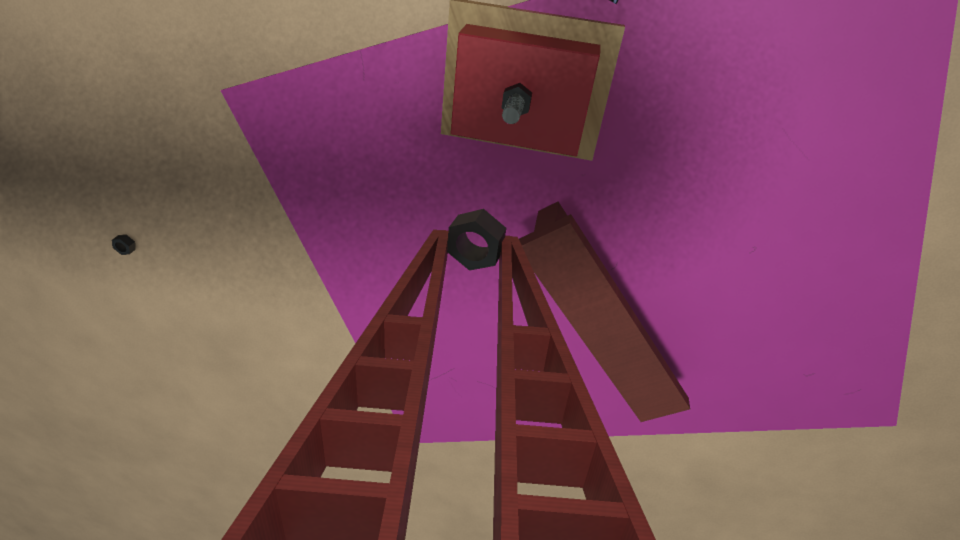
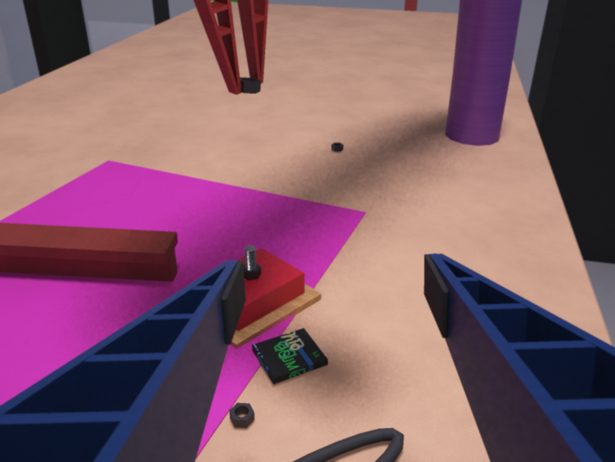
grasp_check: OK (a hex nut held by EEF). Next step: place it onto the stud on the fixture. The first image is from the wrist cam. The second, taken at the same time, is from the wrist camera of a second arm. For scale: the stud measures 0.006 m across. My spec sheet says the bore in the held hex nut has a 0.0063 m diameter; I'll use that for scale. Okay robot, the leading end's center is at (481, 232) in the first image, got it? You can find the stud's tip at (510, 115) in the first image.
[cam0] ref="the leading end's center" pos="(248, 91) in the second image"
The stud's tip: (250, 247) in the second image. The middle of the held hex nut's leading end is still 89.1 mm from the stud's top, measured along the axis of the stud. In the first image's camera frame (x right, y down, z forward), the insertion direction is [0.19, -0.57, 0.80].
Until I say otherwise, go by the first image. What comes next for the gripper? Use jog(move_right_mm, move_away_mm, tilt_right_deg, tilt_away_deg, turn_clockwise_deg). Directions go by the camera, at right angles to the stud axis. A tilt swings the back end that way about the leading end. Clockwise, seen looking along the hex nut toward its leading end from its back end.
jog(-3.1, 11.9, 8, -2, 0)
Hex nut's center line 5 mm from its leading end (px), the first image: (472, 246)
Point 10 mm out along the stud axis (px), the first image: (506, 127)
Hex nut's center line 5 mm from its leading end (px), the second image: (248, 79)
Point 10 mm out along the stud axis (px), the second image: (249, 231)
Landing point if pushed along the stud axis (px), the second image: (255, 259)
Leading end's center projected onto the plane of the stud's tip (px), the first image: (532, 85)

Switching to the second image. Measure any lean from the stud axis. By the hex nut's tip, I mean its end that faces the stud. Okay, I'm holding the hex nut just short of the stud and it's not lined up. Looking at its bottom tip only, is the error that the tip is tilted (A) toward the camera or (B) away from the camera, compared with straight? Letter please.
A
